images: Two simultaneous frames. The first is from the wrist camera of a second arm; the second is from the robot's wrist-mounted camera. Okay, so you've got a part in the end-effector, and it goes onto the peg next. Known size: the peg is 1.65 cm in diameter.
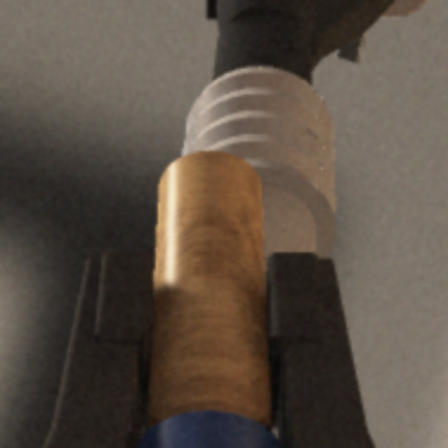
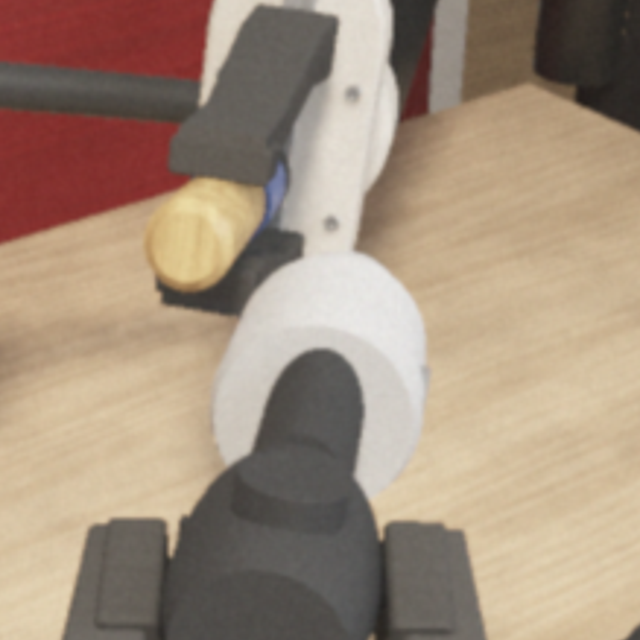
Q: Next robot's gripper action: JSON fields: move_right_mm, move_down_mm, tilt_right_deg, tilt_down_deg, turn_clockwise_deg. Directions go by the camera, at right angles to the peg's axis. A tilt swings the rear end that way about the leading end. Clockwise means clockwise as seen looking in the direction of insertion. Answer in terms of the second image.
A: {"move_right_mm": -28.0, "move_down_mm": -11.2, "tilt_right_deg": 0, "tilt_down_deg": -3, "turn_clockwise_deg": 0}
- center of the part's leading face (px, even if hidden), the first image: (251, 304)
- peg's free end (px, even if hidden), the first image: (210, 182)
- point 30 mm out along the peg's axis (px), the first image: (210, 75)
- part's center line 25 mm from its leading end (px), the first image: (255, 214)
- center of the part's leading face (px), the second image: (338, 315)
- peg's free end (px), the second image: (185, 247)
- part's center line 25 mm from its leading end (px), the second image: (327, 359)
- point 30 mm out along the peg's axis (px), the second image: (153, 281)
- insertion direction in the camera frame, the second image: [0.16, -0.44, 0.88]
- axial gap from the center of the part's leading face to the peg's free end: 0.8 mm
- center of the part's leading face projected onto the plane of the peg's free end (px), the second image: (338, 314)
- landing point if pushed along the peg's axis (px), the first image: (251, 307)
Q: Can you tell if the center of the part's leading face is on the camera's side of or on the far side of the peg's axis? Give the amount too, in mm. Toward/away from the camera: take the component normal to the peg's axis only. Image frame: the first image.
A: 29.4 mm to the far side
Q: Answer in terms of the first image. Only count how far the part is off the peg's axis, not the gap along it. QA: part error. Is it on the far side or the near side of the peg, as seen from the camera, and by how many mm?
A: Far side, 29.4 mm
